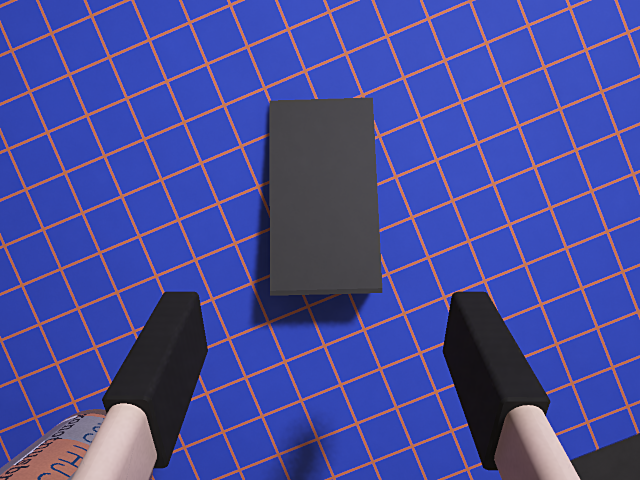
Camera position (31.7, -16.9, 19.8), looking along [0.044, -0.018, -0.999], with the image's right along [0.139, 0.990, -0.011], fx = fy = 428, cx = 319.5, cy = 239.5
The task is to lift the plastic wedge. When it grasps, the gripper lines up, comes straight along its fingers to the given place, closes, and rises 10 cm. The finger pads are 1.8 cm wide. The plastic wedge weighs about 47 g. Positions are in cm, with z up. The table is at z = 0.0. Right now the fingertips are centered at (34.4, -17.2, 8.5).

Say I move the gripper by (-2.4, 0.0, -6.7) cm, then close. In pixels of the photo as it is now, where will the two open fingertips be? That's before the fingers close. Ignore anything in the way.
(240, 230) and (394, 230)

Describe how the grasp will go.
It's held firmly, and lifts cleanly.

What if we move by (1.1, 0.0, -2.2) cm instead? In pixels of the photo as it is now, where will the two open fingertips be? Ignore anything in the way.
(229, 340) and (431, 341)

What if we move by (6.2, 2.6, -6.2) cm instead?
(330, 424) and (486, 425)

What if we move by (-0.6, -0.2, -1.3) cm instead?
(207, 294) and (425, 295)

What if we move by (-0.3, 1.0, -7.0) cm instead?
(271, 274) and (422, 274)

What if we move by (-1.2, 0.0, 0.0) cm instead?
(197, 278) and (440, 279)

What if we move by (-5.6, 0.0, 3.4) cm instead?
(107, 67) and (459, 65)
